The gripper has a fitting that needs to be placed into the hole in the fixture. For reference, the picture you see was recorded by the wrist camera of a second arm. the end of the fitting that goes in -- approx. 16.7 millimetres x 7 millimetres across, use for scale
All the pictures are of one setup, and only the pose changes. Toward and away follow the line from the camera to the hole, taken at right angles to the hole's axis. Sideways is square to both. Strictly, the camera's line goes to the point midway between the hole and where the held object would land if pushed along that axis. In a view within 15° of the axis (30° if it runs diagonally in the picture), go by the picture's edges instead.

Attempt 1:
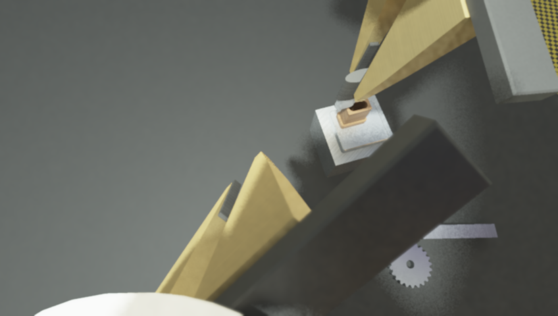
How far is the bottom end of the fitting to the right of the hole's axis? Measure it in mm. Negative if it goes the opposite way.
-11.5
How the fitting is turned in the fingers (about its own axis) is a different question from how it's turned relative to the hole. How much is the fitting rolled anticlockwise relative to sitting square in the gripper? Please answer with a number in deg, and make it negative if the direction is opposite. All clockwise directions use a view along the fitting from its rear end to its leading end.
10.9
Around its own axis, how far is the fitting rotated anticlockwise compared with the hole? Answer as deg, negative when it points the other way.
0.4
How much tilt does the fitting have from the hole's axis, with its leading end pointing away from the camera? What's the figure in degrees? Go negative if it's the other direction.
5.0
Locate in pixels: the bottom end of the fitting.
x=343, y=104
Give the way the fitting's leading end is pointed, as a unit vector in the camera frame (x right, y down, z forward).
[0.00, 0.21, 0.98]

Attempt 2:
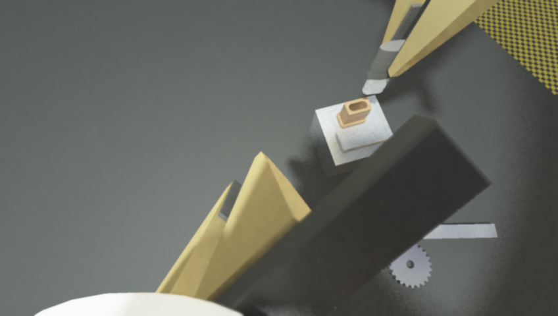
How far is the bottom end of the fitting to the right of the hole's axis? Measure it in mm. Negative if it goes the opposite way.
3.2
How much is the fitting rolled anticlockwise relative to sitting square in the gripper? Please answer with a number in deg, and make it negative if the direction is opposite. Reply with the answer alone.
0.0
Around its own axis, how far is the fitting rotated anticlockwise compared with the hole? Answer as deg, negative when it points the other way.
-8.1
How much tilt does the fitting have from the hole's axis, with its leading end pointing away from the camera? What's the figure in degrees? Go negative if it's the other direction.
-1.3
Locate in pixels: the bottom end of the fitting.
x=372, y=90
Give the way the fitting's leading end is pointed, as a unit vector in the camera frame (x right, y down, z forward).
[0.01, 0.34, 0.94]

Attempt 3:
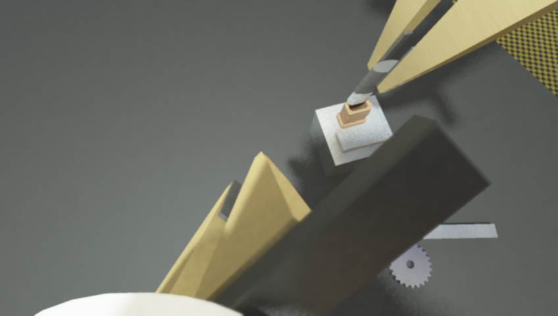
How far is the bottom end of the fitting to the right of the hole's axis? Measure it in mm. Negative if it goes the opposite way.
-4.2
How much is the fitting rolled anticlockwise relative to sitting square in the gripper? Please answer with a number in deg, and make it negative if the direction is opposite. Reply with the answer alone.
0.0
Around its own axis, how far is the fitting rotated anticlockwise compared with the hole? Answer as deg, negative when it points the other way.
2.6
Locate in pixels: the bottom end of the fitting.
x=355, y=100
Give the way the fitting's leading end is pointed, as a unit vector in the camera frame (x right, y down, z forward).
[-0.16, 0.27, 0.95]

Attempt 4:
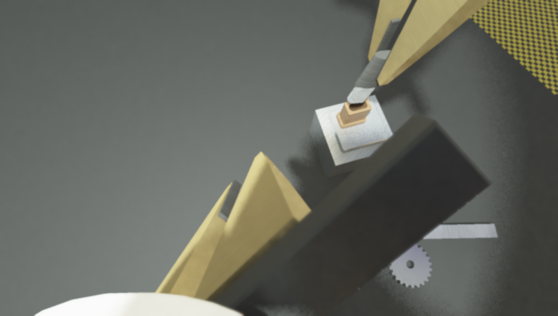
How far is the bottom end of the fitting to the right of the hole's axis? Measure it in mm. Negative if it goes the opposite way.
-4.5
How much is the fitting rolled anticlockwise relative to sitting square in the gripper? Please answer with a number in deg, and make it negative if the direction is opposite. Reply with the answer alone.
-0.6
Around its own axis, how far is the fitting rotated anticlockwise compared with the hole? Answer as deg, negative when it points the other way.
-2.4
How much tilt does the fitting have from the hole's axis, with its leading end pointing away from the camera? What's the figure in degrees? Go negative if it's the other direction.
-12.9
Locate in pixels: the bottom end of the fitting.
x=355, y=99
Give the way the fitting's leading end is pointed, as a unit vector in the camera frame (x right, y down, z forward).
[-0.20, 0.43, 0.88]

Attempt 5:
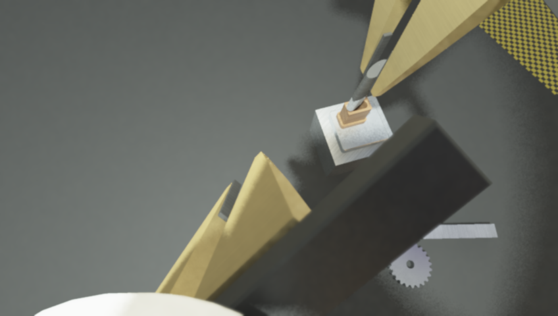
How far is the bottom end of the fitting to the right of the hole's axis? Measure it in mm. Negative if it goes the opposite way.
-3.9
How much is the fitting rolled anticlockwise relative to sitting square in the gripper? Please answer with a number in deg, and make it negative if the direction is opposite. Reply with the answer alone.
25.4
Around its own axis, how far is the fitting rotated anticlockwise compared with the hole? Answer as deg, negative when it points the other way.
25.4
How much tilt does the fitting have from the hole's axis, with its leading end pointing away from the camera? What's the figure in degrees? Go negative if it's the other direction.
-3.4
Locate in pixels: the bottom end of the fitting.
x=353, y=104
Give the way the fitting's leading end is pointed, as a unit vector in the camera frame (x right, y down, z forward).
[-0.08, 0.33, 0.94]
